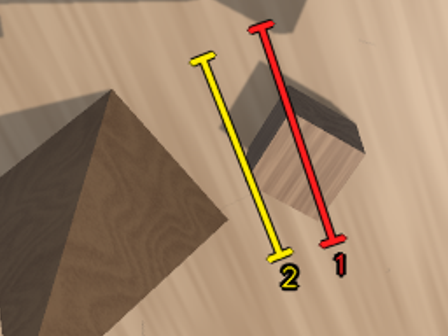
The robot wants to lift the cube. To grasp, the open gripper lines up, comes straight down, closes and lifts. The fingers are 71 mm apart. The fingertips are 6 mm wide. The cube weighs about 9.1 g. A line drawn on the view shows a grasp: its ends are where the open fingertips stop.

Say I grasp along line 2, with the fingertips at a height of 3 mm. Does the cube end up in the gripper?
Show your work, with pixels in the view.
Open fingertips: [202, 58] and [280, 255]
Way in: clear.
The fingers overlap it by 22 mm from their tips.
They only catch its edge, so the first finger pushes it aside.
Answer: No
